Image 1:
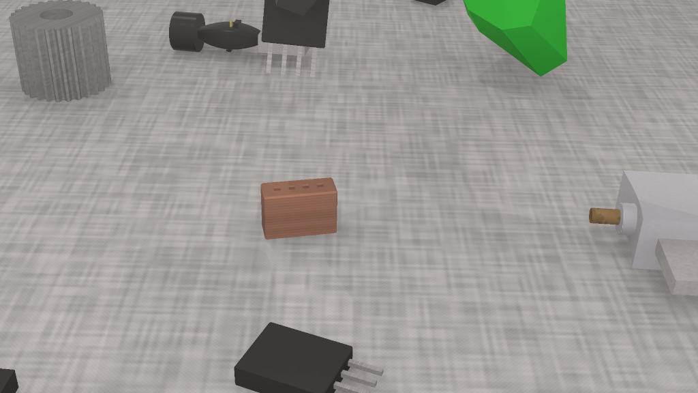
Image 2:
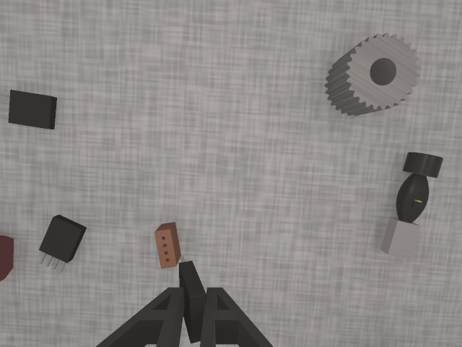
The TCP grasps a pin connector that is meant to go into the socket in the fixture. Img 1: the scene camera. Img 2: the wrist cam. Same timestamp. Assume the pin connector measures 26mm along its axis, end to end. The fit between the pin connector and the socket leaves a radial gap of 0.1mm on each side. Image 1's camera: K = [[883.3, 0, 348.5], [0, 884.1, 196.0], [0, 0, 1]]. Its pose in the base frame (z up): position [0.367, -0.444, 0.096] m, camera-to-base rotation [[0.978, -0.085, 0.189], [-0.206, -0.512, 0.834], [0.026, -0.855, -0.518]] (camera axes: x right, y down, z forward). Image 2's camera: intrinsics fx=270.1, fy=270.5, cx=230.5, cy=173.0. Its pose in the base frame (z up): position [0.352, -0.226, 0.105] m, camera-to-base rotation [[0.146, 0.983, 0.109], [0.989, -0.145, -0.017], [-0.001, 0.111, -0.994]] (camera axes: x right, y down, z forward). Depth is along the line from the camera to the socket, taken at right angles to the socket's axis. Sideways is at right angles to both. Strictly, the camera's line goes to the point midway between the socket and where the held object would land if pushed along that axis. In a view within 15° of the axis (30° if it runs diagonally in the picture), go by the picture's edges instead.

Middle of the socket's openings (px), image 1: (298, 186)
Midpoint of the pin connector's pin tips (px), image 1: (290, 75)
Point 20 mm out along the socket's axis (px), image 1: (298, 111)
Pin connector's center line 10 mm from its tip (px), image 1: (294, 32)
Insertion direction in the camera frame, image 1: [-0.03, 0.85, 0.52]
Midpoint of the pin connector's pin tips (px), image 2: (182, 270)
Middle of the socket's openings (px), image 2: (165, 249)
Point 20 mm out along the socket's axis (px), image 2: (152, 269)
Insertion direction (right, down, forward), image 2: [0.00, -0.11, 0.99]
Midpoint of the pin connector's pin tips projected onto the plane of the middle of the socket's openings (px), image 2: (191, 245)
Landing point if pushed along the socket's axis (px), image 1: (291, 162)

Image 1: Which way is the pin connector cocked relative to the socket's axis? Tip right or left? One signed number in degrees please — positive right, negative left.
-6

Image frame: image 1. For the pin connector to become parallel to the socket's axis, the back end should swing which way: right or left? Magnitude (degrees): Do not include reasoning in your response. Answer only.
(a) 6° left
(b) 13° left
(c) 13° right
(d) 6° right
a

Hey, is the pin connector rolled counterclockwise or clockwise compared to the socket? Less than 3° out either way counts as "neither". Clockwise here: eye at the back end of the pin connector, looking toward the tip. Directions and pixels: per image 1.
Clockwise

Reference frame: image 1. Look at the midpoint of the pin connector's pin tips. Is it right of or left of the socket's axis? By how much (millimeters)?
Left, 1.9 mm

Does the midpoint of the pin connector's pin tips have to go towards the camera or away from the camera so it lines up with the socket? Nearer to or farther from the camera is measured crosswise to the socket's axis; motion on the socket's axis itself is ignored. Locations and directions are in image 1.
Towards

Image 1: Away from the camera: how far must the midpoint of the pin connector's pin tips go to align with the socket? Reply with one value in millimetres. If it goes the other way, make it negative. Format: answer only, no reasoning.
-12.0

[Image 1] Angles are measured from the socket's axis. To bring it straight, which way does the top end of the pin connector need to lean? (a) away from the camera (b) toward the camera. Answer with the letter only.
b
